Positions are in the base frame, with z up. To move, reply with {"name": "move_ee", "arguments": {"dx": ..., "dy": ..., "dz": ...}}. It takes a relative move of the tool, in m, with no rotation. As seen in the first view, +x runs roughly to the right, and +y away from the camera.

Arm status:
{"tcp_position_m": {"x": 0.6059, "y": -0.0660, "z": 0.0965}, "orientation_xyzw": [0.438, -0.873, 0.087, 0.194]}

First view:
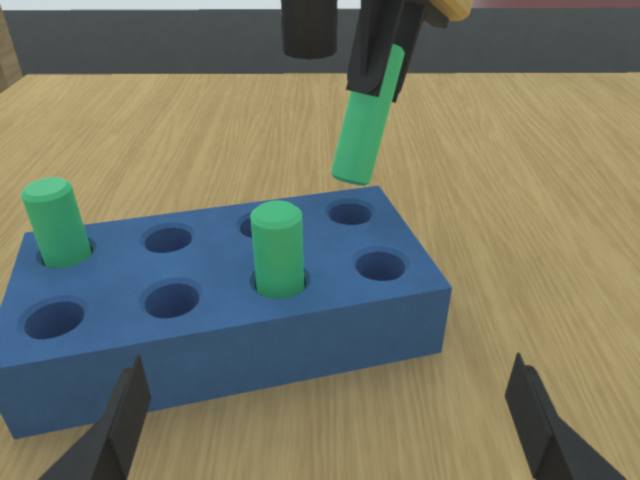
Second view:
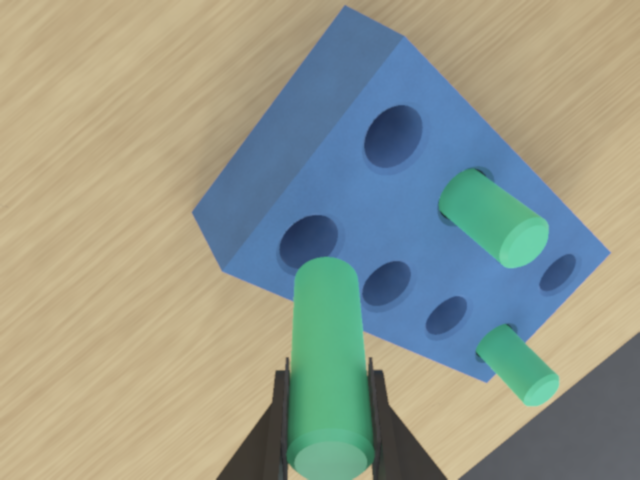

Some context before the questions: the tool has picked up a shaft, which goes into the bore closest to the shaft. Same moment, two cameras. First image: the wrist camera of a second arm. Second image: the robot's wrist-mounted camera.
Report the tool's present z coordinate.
0.0965 m

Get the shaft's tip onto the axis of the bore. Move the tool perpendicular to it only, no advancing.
{"name": "move_ee", "arguments": {"dx": 0.0006, "dy": -0.0029, "dz": 0.0000}}
